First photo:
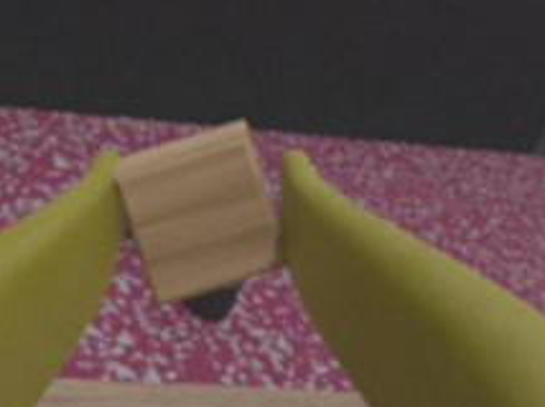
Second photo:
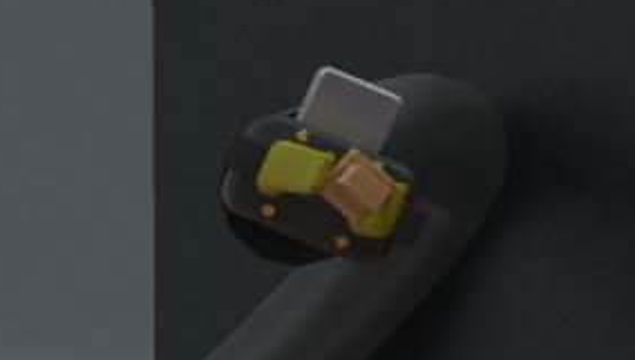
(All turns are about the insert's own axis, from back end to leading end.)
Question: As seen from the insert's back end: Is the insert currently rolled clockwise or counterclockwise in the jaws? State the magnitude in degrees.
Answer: Counterclockwise, 18°
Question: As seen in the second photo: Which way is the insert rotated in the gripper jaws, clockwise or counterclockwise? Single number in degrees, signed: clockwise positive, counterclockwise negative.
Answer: 18
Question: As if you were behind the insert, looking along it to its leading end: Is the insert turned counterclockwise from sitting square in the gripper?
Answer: Yes
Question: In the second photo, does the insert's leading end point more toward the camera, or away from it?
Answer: Toward
